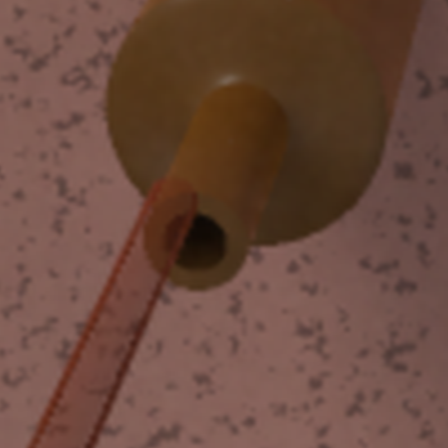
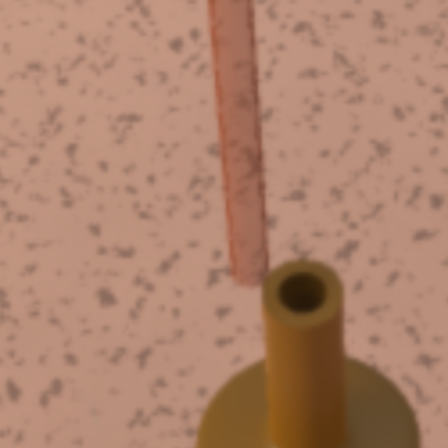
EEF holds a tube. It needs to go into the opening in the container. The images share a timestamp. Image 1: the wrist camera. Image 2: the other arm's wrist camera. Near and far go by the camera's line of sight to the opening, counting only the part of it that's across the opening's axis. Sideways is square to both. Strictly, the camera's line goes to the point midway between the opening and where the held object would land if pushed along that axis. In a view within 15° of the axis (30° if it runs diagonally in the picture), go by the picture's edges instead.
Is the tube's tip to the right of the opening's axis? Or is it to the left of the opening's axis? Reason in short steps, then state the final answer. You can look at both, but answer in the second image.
Tip at (250, 271), opening at (302, 292)
Gap along the axis ≈ 4.3 mm
Pushed straight in, it lands at (251, 293)
Its miss has a component of 50.5 px to the left
Scale that way ≈ 8.64 px/mm
Offset = 50.5 / 8.64 = 5.8 mm
Answer: Left
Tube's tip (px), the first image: (173, 200)
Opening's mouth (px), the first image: (195, 242)
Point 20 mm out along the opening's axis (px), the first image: (159, 330)
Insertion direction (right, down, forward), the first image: [-0.01, -0.44, 0.90]
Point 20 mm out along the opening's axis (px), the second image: (298, 189)
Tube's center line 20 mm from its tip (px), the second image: (242, 166)
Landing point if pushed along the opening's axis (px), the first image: (181, 182)
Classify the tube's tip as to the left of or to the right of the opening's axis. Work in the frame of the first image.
Left
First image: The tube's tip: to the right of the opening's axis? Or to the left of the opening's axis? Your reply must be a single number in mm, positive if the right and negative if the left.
-3.2
